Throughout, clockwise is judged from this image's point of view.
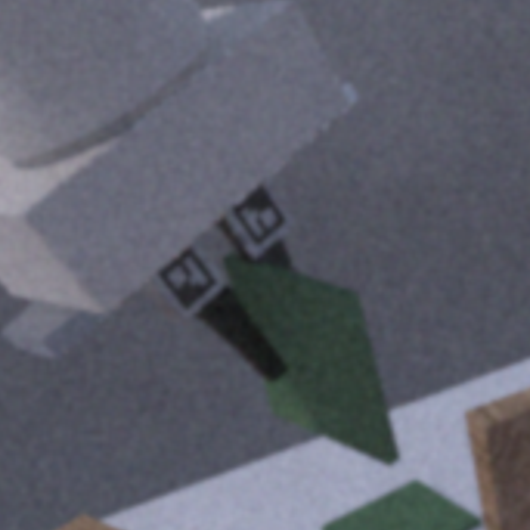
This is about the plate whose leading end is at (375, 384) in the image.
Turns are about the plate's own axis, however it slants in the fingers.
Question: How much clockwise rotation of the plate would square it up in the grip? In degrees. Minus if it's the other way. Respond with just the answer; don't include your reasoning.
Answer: -15
